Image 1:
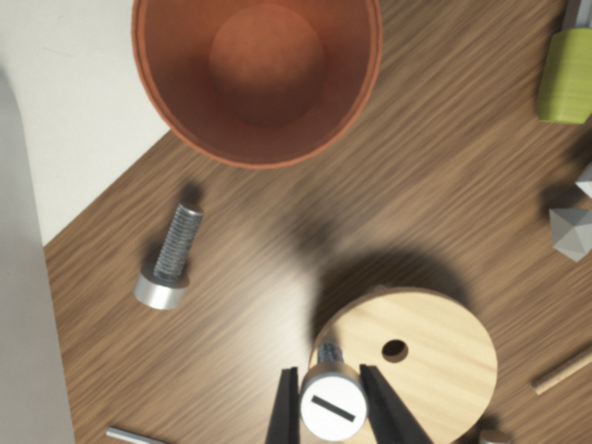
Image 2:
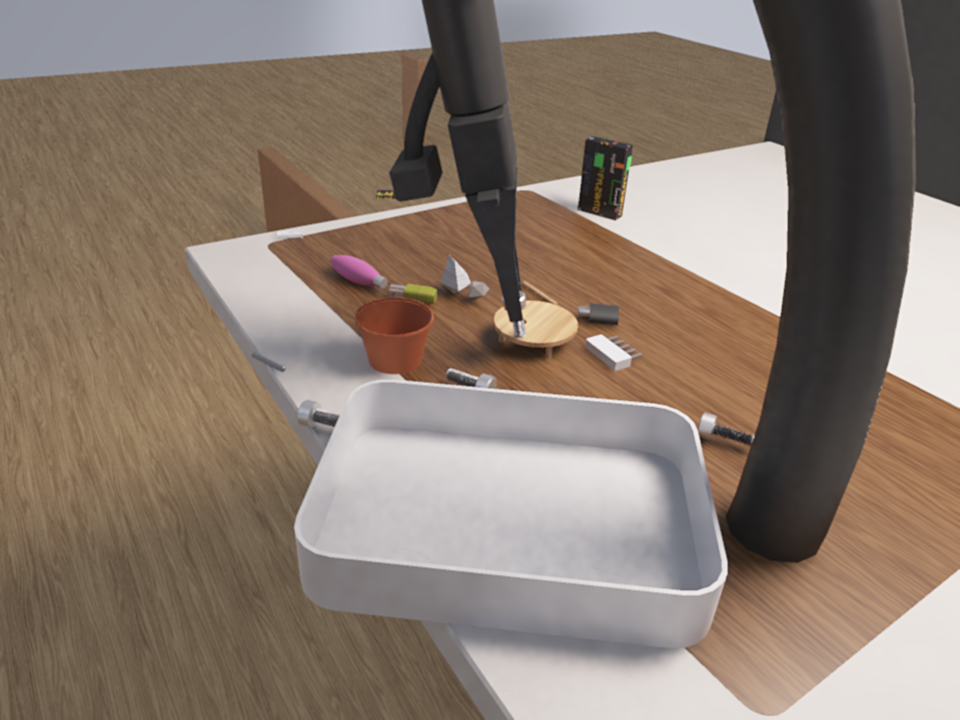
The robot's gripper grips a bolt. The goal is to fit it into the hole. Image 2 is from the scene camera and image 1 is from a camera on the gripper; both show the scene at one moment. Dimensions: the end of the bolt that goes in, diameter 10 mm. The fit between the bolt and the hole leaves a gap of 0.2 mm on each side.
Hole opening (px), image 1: (395, 351)
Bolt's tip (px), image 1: (329, 355)
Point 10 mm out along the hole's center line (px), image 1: (402, 367)
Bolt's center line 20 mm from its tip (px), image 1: (331, 378)
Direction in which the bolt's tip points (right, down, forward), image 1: [0.07, -0.02, 1.00]
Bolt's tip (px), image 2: (520, 334)
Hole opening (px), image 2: (521, 321)
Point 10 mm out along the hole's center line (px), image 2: (522, 311)
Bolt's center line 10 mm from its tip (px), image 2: (518, 324)
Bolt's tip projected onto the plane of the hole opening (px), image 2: (520, 336)
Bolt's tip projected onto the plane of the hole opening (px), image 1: (329, 353)

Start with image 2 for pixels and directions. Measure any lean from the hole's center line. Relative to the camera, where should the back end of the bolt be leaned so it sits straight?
Away from the camera

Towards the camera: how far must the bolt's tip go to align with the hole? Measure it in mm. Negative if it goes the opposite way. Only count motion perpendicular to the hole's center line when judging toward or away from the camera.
-24.5

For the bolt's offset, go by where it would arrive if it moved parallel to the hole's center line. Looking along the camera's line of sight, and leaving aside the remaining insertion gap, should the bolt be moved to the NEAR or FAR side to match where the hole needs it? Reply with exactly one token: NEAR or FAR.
FAR
